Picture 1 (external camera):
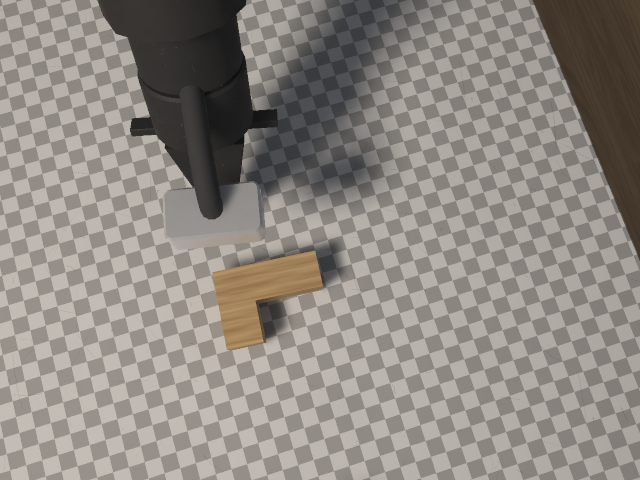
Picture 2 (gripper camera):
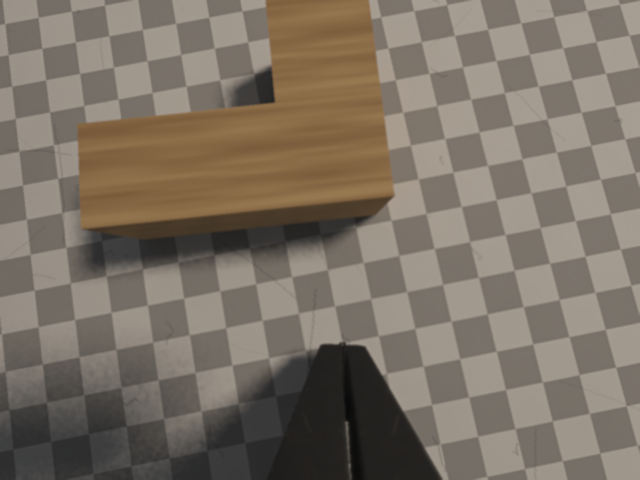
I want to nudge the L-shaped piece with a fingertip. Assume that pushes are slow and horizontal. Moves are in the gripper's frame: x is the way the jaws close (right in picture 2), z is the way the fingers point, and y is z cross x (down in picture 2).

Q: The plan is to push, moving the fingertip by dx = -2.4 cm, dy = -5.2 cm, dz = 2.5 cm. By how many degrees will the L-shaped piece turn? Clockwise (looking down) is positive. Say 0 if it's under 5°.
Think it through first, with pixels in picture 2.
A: The push goes from [341, 353] to [269, 156].
In picture 2, it goes mostly up.
The center of mass is at [268, 146].
The push's line passes through the center of mass.
Pushing up, through the center of mass, slides it with almost no turn.
Answer: 0

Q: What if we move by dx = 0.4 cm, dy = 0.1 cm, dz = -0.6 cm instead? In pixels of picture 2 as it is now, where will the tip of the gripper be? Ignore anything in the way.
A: [358, 372]
